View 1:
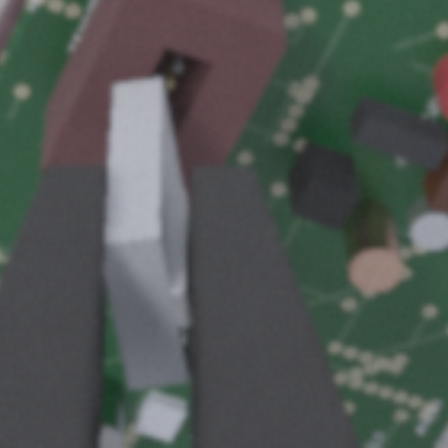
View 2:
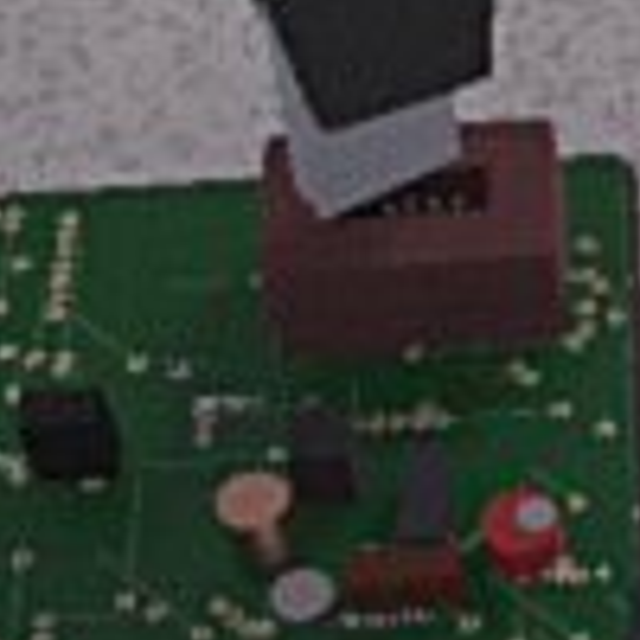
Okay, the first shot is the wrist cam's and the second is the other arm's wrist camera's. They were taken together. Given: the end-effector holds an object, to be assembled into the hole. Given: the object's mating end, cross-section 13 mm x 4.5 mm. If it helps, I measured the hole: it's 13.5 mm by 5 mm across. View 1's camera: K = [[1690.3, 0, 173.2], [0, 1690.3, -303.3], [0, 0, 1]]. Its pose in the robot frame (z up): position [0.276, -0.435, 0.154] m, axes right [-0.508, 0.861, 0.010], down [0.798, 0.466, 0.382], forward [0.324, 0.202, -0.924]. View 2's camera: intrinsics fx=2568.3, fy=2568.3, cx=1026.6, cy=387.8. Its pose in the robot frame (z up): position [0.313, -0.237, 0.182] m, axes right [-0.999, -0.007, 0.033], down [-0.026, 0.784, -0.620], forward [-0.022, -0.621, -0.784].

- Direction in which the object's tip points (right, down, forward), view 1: [0.00, -0.33, 0.94]
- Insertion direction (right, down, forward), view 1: [-0.01, -0.38, 0.92]
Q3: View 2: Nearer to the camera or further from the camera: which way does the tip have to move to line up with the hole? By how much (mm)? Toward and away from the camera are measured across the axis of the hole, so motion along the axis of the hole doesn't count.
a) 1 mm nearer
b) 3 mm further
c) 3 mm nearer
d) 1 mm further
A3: a
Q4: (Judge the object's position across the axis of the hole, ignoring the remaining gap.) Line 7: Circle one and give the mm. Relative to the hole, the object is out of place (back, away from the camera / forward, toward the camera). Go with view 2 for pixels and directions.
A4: Back, away from the camera, 1 mm
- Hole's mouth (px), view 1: (161, 110)
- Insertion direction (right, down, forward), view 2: [-0.03, 0.62, 0.78]
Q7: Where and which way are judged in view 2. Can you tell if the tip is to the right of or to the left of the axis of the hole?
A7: Left
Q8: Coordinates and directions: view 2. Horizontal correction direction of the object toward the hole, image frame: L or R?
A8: R
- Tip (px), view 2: (380, 174)
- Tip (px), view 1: (149, 138)
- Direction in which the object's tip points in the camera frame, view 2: [-0.07, 0.65, 0.76]
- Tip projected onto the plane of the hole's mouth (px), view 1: (149, 124)
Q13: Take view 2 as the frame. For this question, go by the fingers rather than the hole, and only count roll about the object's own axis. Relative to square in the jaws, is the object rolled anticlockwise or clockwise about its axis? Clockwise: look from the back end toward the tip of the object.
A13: Anticlockwise
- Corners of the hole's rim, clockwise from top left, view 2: (328, 177), (488, 166), (488, 209), (325, 220)
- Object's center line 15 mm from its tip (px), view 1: (146, 238)
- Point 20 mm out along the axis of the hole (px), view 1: (162, 253)
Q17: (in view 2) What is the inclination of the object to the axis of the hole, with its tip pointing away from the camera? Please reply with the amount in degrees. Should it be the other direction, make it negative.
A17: -1
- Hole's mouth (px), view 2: (407, 193)
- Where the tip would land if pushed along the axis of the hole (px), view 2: (384, 191)
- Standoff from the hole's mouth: 2 mm
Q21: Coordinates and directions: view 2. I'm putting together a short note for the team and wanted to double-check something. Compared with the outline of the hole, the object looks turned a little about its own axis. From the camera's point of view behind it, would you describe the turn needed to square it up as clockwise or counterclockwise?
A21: Clockwise
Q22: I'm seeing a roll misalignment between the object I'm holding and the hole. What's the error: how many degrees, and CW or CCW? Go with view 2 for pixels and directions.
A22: 32° CCW
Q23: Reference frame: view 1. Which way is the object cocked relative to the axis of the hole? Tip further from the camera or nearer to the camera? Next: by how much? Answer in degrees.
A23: Further, 3°
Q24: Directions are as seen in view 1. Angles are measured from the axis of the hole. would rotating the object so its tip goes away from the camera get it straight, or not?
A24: no
